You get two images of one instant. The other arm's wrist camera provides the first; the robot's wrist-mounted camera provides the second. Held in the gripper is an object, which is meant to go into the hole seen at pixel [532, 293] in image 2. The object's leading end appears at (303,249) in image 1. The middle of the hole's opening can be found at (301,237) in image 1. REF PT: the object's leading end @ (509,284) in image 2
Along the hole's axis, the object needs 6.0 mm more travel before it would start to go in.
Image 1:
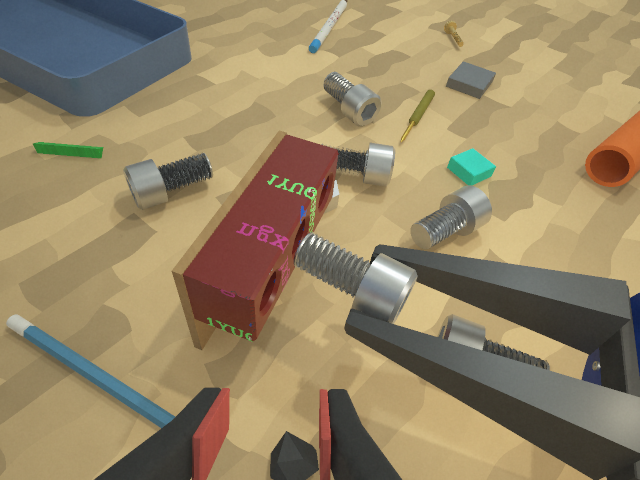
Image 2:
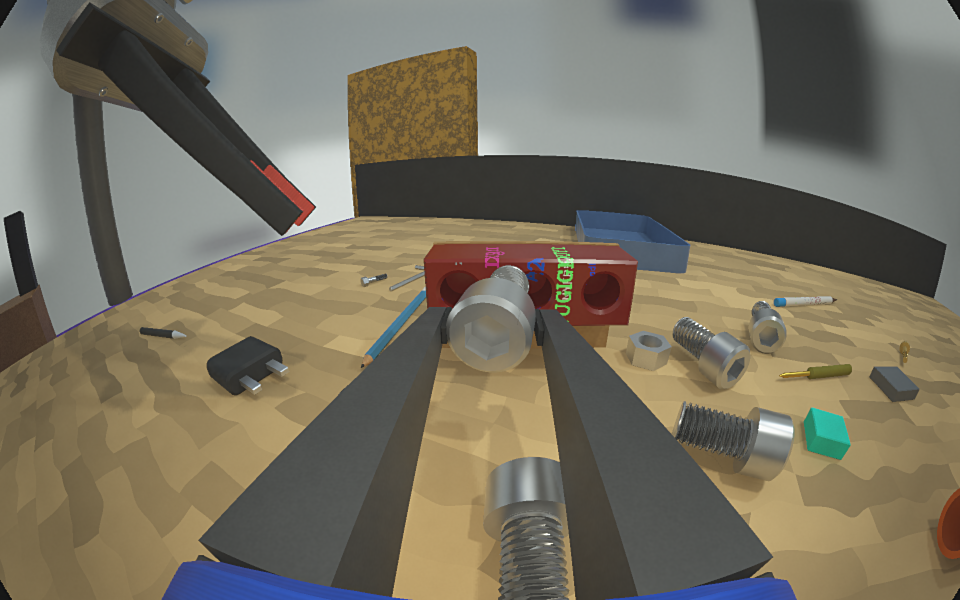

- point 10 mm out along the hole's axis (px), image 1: (318,243)
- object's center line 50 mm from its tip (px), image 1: (394,296)
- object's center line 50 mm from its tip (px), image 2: (489,331)
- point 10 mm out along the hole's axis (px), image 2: (534,300)
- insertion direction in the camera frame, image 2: [0.04, -0.39, 0.92]
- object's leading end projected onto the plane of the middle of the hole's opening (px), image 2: (508,279)
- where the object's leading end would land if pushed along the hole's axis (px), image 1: (292,245)
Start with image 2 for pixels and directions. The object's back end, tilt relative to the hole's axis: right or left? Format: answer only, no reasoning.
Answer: left
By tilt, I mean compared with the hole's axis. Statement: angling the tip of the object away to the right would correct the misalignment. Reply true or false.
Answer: false
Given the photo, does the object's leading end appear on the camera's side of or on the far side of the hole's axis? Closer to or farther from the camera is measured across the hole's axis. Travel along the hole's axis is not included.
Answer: camera's side
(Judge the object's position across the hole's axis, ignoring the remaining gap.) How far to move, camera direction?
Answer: 9.5 mm away from the camera.
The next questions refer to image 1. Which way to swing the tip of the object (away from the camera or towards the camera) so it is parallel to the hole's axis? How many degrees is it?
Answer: towards, 6°
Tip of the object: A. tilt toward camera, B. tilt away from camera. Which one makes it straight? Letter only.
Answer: A
